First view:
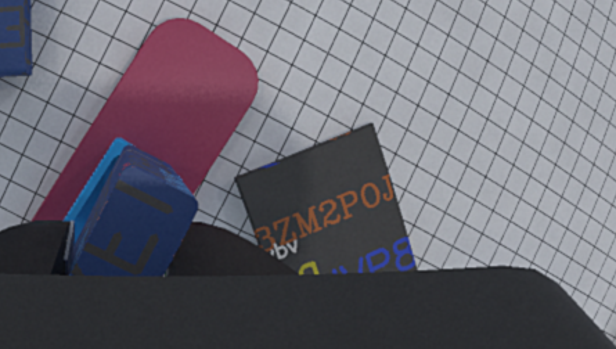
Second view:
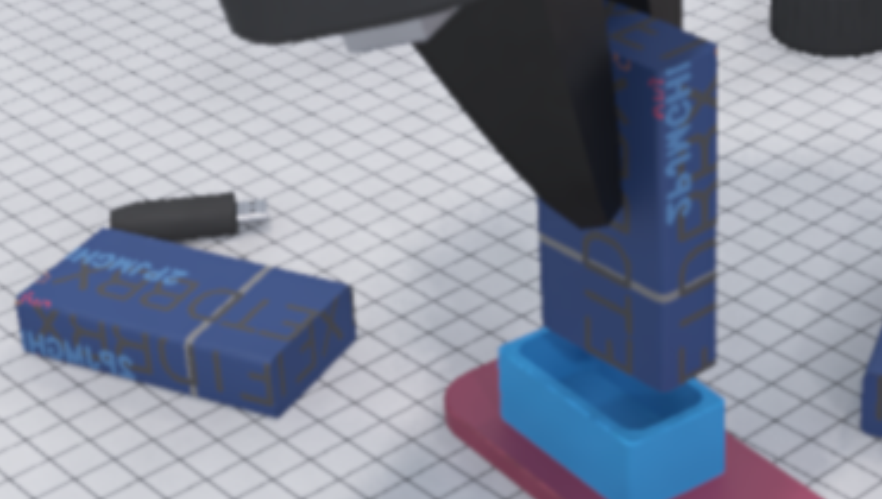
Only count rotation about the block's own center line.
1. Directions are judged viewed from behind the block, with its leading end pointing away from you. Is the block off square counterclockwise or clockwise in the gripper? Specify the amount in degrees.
26 degrees clockwise
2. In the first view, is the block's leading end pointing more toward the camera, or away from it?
Away
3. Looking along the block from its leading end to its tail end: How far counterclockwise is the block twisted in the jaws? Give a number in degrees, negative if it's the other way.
26
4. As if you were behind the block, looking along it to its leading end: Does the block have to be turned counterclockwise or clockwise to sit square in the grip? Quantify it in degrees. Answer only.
26 degrees counterclockwise
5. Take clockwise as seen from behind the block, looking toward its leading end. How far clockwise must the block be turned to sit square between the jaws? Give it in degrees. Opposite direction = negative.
-26
